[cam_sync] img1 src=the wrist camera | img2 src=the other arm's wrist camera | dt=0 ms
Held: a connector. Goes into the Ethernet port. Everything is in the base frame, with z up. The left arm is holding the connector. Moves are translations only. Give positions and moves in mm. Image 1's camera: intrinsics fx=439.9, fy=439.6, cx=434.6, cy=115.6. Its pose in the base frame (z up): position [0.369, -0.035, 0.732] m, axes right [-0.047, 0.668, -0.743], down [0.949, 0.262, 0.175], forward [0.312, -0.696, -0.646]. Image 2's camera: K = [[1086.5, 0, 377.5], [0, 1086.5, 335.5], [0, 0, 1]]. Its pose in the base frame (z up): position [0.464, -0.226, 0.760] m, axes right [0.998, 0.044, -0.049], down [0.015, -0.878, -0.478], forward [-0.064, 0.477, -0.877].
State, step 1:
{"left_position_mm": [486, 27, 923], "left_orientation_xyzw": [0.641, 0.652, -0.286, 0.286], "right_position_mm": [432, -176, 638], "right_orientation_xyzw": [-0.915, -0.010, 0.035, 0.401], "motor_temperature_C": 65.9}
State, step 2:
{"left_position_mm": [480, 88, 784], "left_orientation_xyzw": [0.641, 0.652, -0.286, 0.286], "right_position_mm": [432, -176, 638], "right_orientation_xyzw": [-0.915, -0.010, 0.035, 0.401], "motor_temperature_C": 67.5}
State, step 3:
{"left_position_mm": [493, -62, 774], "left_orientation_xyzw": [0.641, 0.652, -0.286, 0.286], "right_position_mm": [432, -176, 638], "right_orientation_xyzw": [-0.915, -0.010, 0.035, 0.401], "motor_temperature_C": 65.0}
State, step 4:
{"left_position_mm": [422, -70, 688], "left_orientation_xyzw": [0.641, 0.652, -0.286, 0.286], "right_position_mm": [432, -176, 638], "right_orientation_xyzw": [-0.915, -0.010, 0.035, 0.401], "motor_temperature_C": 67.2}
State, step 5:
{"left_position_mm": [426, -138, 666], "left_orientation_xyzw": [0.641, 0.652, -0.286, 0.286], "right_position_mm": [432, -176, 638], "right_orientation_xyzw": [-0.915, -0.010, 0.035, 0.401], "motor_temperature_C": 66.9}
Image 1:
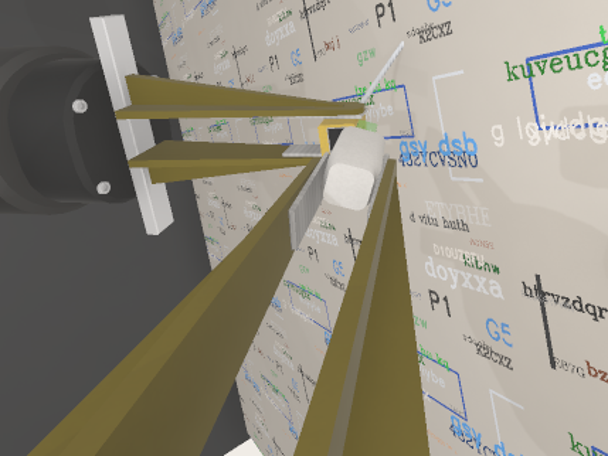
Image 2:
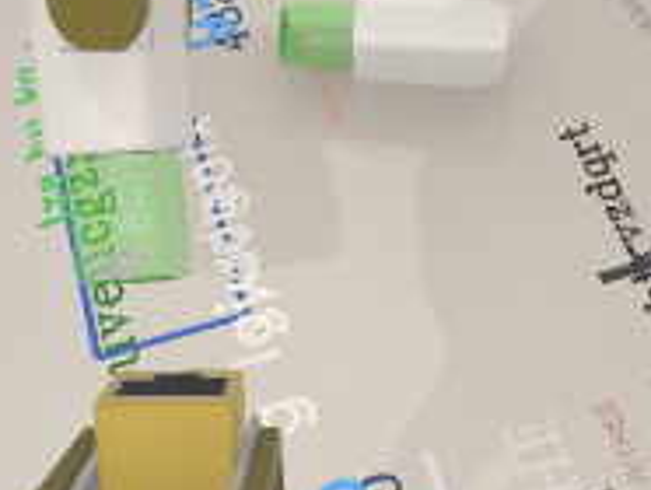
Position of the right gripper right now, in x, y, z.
[432, -176, 638]

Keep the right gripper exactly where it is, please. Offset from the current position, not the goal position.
[0, 0, 0]
